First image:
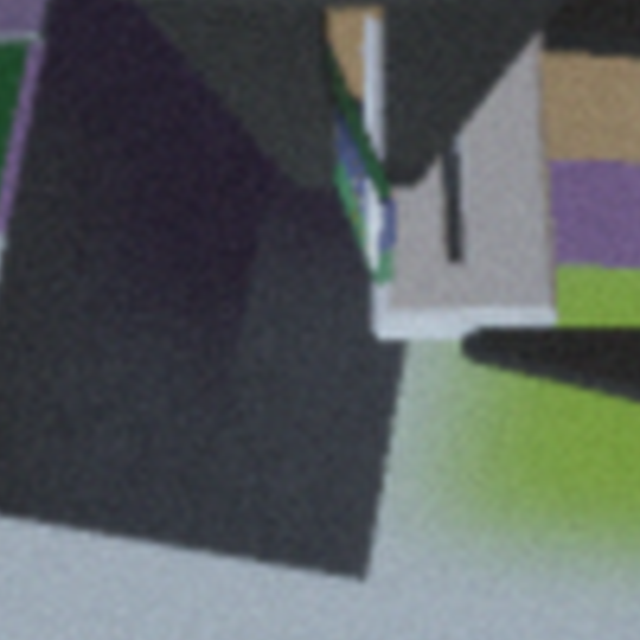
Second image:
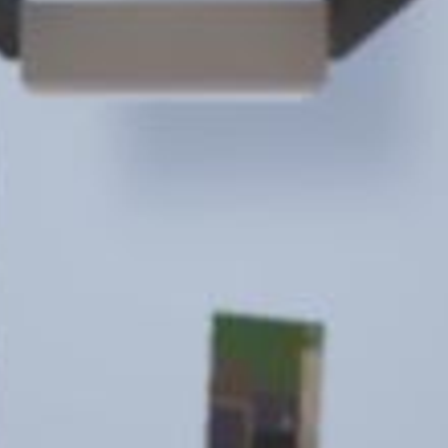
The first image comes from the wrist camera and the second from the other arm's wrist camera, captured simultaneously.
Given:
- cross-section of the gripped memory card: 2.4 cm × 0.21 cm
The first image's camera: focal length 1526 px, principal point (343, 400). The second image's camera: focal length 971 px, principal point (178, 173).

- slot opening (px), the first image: (452, 189)
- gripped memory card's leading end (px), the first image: (353, 203)
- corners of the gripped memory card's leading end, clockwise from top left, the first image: (314, 126), (328, 121), (393, 281), (378, 287)
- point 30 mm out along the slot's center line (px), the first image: (472, 128)
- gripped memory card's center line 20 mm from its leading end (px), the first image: (351, 149)
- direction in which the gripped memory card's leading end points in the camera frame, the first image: [0.02, 0.20, 0.98]
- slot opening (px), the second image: (198, 97)
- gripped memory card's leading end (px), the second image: (268, 317)
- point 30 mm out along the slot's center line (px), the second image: (198, 255)
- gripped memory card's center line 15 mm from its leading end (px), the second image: (264, 387)
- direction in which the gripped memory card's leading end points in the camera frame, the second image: [0.04, -1.00, -0.07]
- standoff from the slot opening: 45 mm
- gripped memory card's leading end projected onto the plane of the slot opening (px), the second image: (269, 101)
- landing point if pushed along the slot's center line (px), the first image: (343, 283)
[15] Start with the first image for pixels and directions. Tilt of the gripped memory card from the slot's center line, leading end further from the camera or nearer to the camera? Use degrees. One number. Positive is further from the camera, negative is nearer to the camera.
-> -1.6
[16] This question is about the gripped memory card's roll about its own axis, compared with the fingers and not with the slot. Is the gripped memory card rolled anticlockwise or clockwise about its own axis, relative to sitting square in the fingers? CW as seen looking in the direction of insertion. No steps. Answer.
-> anticlockwise
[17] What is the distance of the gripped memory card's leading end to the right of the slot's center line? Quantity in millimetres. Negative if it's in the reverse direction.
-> -14
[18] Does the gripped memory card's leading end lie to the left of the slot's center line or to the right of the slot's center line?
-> left
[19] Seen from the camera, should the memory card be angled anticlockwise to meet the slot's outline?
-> No
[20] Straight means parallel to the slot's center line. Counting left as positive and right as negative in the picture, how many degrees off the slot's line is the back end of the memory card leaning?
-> 3.0°
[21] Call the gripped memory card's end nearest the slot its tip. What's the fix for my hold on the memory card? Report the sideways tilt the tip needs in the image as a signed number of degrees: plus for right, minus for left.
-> -3.0°
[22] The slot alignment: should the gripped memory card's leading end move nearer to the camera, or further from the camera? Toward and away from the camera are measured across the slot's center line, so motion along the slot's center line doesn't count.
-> further
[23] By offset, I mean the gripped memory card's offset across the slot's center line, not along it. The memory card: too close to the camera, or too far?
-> Too close
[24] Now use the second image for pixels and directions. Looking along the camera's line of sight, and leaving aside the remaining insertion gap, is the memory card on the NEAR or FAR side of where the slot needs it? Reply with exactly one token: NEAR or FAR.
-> FAR
